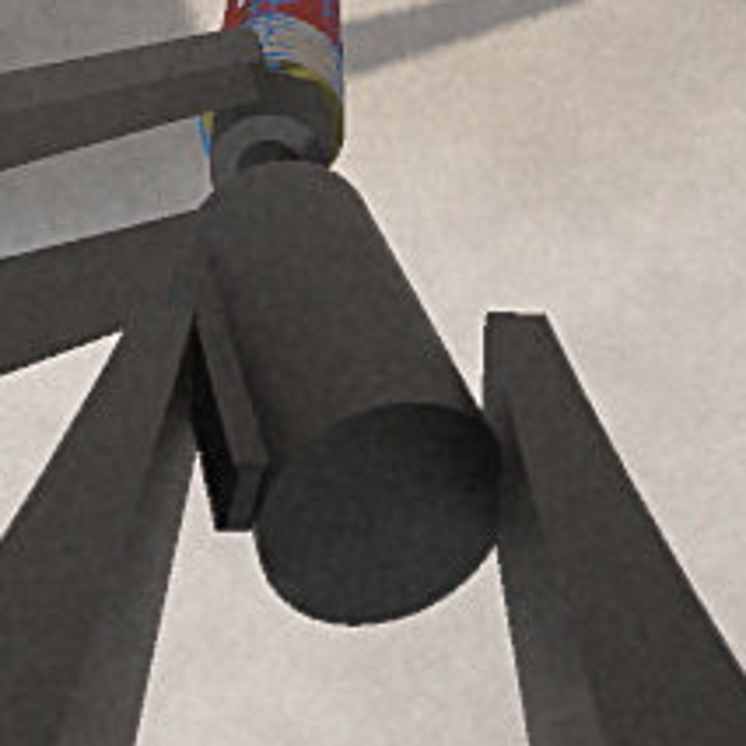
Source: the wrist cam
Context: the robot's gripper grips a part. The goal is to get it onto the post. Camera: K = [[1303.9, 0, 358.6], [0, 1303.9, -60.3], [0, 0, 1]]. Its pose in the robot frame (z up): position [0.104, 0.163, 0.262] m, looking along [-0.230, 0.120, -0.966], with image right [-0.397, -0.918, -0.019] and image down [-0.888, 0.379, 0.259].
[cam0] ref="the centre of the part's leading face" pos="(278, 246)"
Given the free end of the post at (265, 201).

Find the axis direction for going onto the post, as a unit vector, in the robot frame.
[0.02, 0.04, -1.00]

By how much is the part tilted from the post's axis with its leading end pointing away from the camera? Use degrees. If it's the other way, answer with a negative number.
-1

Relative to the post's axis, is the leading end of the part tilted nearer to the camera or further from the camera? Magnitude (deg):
nearer, 1°

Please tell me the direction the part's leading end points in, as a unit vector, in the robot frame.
[0.15, 0.24, -0.96]

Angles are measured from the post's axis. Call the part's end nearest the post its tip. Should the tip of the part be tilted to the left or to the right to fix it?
The tip should be tilted to the right.

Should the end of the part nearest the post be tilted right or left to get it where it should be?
right

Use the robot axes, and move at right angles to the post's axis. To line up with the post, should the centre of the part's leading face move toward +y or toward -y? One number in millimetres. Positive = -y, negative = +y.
-2.4

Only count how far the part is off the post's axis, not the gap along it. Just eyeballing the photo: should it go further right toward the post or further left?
It should go further left.

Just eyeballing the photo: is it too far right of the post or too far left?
It's too far right.

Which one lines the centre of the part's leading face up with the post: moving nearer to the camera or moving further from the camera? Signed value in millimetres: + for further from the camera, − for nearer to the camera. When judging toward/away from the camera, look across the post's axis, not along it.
2.1

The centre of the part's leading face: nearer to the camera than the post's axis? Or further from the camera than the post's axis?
nearer

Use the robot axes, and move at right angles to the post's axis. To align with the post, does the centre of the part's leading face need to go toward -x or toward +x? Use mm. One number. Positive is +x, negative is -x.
-1.0
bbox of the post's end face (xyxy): [245, 182, 286, 220]
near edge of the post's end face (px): (267, 182)

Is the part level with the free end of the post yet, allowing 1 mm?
no
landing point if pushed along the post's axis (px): (282, 184)
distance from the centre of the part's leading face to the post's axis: 2.6 mm
